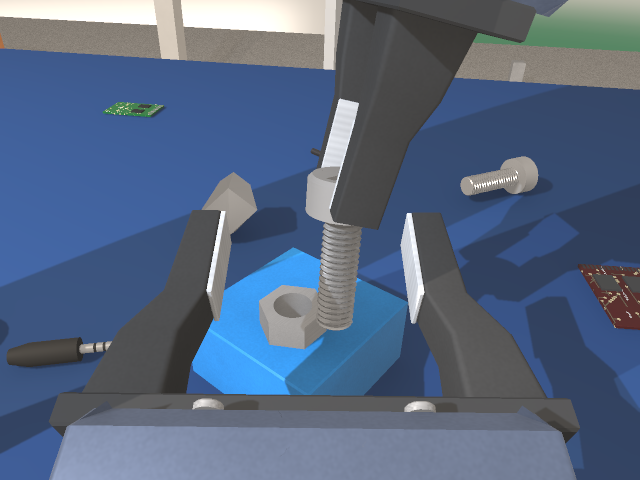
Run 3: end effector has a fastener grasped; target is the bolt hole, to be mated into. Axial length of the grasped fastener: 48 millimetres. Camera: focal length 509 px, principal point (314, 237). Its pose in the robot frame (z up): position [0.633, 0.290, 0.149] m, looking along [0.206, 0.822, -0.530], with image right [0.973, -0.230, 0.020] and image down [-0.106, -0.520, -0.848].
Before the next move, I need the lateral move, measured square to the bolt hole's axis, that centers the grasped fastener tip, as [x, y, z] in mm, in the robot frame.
[-11.0, 12.1, 0.0]

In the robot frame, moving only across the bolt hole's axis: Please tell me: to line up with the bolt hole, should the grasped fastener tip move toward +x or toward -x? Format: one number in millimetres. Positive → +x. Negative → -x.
-11

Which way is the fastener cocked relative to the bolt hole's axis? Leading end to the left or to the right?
left

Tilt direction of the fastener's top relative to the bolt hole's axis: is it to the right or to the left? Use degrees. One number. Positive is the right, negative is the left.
3

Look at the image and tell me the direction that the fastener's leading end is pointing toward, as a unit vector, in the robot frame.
[-0.09, -0.17, -0.98]

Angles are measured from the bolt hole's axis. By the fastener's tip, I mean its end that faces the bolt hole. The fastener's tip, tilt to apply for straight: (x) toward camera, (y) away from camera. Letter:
y

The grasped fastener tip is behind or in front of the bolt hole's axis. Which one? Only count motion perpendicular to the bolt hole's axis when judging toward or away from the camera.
in front
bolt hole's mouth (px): (292, 305)
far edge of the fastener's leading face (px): (333, 312)
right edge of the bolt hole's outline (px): (312, 305)
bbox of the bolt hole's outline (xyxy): [273, 293, 312, 317]
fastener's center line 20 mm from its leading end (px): (339, 265)
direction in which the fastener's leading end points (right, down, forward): [-0.07, 0.93, 0.37]
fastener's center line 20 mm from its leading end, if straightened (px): (336, 270)
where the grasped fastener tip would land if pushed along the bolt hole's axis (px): (333, 324)
